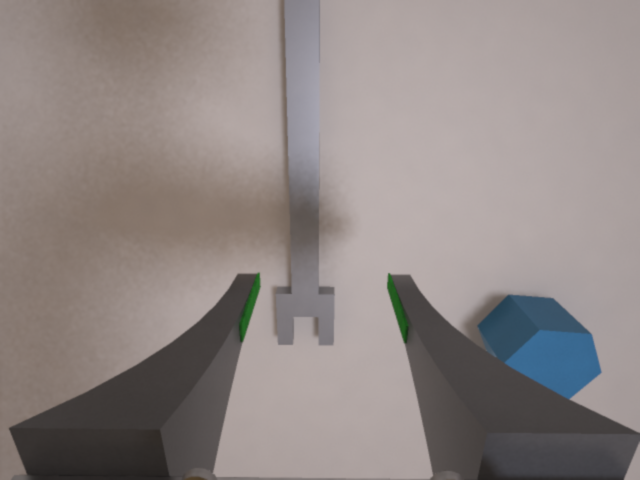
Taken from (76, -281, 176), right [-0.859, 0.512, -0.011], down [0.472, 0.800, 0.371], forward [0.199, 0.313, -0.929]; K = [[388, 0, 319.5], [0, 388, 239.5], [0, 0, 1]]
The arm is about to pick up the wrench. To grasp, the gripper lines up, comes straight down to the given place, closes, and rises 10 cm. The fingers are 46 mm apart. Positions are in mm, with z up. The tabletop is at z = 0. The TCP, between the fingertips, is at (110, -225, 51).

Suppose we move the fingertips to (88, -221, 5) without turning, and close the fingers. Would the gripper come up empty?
Yes
